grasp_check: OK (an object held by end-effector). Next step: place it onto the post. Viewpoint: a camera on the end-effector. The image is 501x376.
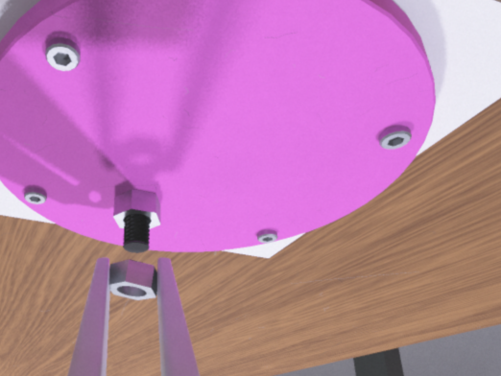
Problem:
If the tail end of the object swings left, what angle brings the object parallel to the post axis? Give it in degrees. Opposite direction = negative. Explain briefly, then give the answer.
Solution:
Leading end at (135,269)
10 mm back along its center line: (129,302)
If it were straight, that would be at (134,302)
The difference has a component of 4.2 px left
At about 3.58 px/mm, that's 4.2 / 3.58 = 1.2 mm
Its tail end leans asin(1.2 / 10) = 7° that way, so its leading end points right
Answer: -7
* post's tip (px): (136,247)
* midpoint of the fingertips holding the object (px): (133,270)
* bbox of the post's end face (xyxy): [123, 242, 149, 253]
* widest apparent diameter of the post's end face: 26 px
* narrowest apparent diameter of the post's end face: 11 px
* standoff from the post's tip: 6.4 mm
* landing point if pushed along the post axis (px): (136,249)
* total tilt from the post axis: 7 deg
